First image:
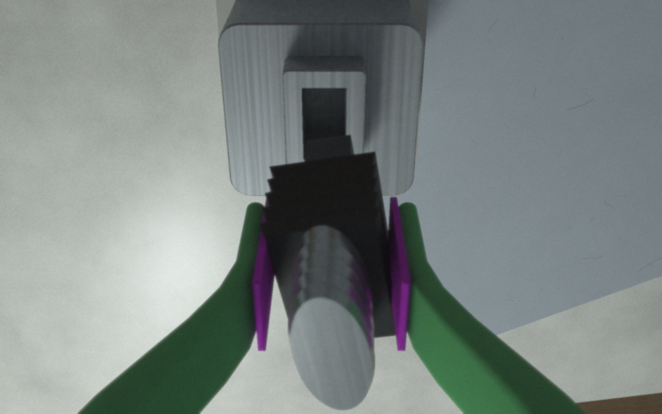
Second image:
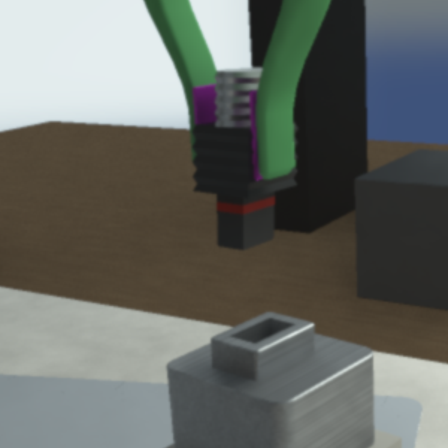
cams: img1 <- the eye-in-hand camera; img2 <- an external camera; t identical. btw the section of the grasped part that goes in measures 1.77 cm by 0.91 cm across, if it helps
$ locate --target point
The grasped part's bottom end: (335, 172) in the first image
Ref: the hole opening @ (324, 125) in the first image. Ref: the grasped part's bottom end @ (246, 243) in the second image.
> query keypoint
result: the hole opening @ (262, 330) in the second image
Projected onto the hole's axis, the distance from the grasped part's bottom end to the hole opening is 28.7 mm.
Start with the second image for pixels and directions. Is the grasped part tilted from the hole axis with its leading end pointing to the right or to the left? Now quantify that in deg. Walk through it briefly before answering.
Leading end at (246, 243)
50 mm back along its center line: (246, 74)
If it were straight, that would be at (235, 75)
The difference has a component of 10.6 px to the right
At about 3.49 px/mm, that's 10.6 / 3.49 = 3.0 mm
Its tail end leans asin(3.0 / 50) = 3° that way, so its leading end points to the left
=> 3° left
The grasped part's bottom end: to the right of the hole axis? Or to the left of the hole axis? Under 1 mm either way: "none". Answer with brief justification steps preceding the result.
Leading end at (246, 243), hole at (262, 330)
Gap along the axis ≈ 28.7 mm
Pushed straight in, it lands at (251, 330)
Its miss has a component of 11.4 px to the left
Scale that way ≈ 3.18 px/mm
Offset = 11.4 / 3.18 = 3.6 mm
=> Left
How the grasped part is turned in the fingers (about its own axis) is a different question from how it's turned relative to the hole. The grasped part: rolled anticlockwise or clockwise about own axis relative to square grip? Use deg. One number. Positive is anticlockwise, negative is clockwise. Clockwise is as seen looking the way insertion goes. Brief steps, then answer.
Across its leading end, its midline runs from (234, 241) to (258, 245)
Square in the fingers, that would run from (235, 240) to (256, 245)
So it's rolled about 10° anticlockwise
=> 10
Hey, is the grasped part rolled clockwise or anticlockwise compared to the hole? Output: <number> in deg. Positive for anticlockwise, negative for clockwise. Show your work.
Across its leading end, its midline runs from (234, 241) to (258, 245)
Matched to the hole, that would run from (235, 240) to (256, 245)
So it's rolled about 10° anticlockwise
=> 10
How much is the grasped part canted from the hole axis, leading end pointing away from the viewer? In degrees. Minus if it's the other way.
-2
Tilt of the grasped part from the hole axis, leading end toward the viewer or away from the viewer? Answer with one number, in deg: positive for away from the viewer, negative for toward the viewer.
-2
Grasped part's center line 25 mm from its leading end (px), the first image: (334, 246)
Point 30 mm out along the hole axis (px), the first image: (323, 184)
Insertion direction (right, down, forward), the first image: [0.00, -0.52, 0.85]
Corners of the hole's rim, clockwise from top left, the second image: (229, 336), (270, 317), (295, 324), (255, 343)
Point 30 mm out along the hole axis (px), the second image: (257, 238)
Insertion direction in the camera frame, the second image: [0.03, 0.94, 0.34]
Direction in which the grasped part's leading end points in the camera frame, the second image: [-0.03, 0.96, 0.29]
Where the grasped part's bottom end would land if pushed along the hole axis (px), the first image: (335, 116)
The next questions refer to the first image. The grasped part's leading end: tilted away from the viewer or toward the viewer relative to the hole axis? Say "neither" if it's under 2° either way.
Toward
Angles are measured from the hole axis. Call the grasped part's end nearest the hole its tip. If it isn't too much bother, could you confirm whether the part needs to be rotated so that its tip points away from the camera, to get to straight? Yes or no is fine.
Yes
